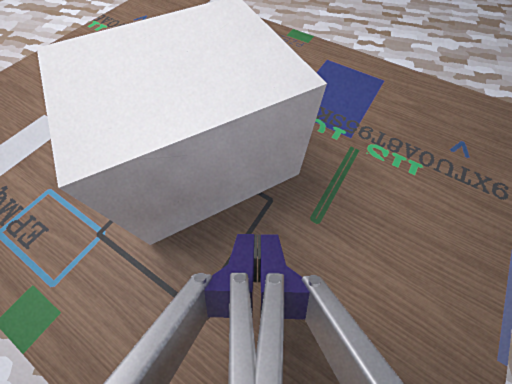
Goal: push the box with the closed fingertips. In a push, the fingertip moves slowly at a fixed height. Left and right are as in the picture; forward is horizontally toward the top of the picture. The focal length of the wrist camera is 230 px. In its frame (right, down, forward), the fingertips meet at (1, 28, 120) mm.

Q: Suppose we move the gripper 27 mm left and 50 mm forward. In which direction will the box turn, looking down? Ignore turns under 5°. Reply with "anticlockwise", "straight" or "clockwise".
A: straight
